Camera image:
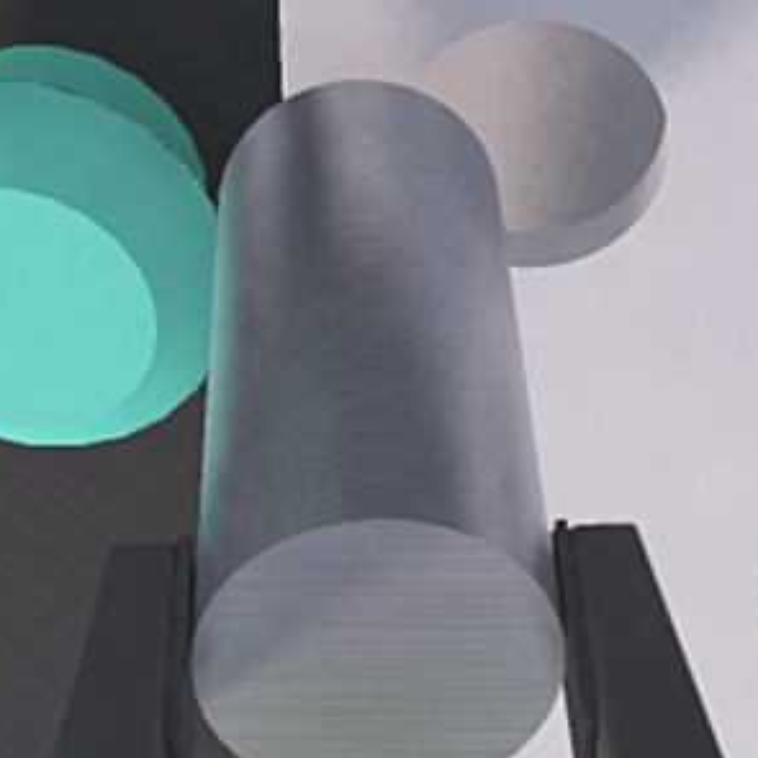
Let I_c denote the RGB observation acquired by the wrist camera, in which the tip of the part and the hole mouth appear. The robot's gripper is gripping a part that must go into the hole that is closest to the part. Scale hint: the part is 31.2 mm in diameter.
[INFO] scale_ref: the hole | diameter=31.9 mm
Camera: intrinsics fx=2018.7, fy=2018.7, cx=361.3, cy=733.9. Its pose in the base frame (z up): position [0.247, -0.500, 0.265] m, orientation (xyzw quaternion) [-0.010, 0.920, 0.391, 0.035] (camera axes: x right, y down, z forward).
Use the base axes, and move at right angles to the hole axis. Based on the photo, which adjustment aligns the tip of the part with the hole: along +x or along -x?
-x

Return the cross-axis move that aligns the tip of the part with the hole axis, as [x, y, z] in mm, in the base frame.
[-18.8, 0.4, 0.0]

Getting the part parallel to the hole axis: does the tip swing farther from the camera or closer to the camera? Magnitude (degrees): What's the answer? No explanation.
3° closer

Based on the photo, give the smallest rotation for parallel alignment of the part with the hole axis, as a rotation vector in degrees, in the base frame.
[-3, 5, 0]

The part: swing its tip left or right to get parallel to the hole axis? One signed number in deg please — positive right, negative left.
5

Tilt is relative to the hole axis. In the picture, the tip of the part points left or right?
left

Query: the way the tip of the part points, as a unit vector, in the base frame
[0.09, 0.05, -0.99]

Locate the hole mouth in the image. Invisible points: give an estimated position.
[530, 150]

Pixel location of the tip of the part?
[359, 212]

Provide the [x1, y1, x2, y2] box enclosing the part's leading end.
[219, 80, 498, 332]

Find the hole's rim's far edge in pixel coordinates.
[517, 267]

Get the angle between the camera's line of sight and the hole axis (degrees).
30

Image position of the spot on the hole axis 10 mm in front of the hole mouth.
[529, 196]

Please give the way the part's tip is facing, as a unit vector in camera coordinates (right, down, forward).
[-0.02, -0.68, 0.73]

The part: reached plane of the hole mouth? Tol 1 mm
no

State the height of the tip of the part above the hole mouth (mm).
15

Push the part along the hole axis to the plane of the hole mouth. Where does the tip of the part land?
[368, 141]
